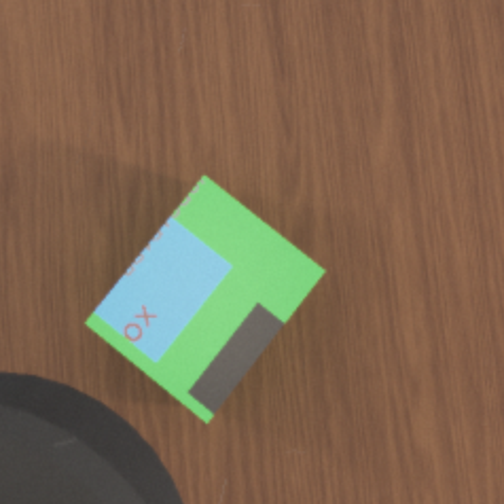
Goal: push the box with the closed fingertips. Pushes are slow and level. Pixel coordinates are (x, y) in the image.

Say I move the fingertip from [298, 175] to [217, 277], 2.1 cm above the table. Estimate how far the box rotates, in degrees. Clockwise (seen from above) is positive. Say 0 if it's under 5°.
0
